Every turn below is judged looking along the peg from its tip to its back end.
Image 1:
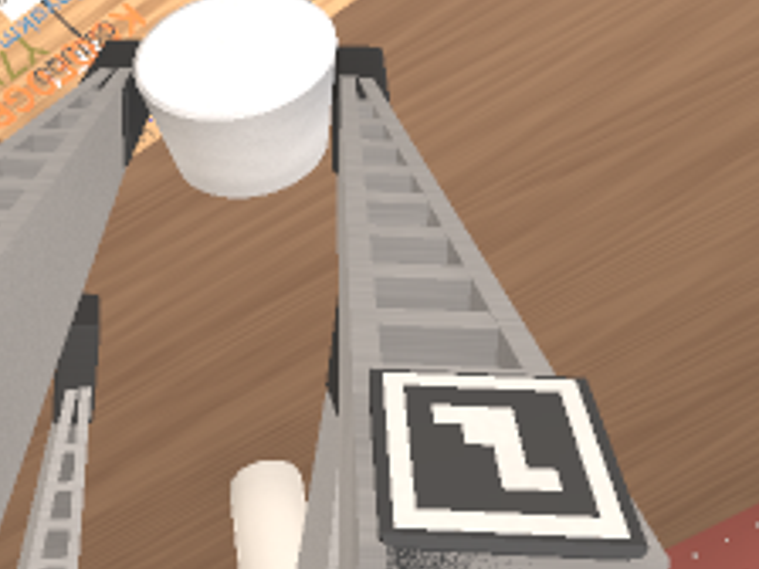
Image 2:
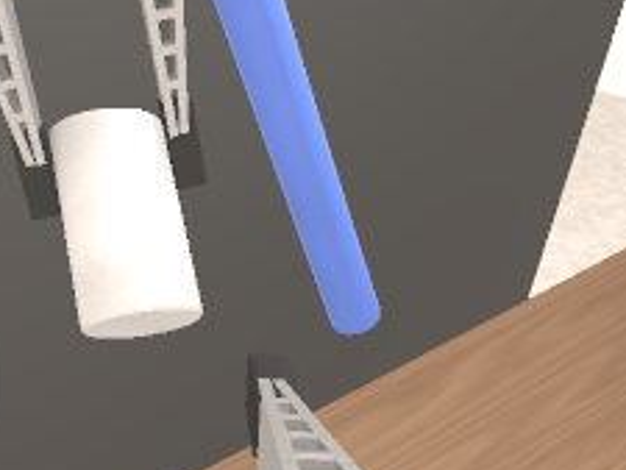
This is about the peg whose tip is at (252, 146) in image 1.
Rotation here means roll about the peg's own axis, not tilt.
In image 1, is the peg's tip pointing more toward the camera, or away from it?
Away

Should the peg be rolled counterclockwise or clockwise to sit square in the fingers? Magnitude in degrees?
Counterclockwise, 15.1°
